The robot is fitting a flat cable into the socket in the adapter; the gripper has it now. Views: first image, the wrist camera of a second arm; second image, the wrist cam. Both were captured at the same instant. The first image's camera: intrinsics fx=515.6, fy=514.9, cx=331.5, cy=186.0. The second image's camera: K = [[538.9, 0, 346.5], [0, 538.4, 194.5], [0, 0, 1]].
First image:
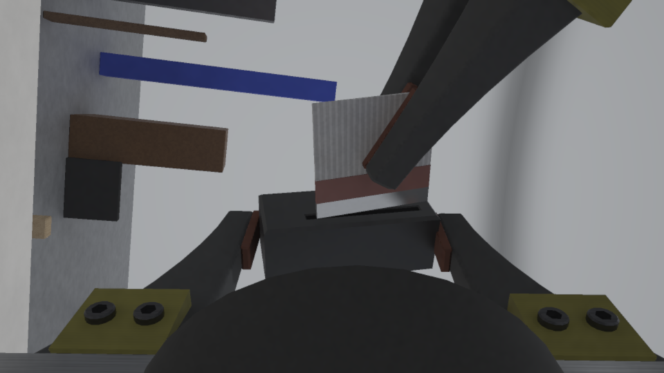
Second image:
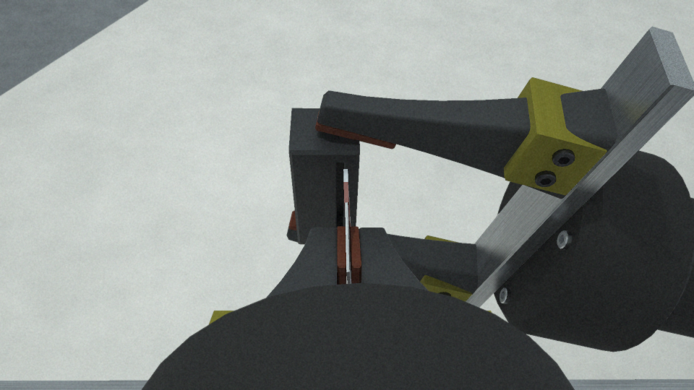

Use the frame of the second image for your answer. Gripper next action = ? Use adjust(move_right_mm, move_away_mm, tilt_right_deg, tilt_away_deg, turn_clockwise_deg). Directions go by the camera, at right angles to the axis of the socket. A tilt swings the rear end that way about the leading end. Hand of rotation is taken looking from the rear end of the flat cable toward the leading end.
adjust(-2.0, 1.6, 0, -3, 3)
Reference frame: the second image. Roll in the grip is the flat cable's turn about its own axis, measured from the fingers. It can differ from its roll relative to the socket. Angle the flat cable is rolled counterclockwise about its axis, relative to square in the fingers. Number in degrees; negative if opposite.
3
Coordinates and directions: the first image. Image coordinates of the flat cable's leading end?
[372, 208]
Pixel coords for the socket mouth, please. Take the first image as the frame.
[363, 212]
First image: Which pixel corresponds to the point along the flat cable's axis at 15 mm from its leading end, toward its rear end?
[374, 152]
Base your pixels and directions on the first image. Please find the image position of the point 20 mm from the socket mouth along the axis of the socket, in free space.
[369, 137]
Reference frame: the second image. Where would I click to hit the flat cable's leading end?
[347, 200]
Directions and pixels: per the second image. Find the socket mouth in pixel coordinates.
[340, 197]
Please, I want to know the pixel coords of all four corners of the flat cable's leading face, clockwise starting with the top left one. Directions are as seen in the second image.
[343, 169], [347, 169], [350, 226], [347, 226]
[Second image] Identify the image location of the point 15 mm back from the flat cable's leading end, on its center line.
[348, 249]
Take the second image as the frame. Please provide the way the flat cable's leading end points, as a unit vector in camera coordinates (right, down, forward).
[-0.02, -0.82, 0.57]
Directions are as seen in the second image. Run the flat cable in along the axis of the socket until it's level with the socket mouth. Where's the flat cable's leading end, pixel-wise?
[347, 193]
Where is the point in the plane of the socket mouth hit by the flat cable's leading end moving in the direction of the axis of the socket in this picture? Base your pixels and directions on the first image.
[372, 216]
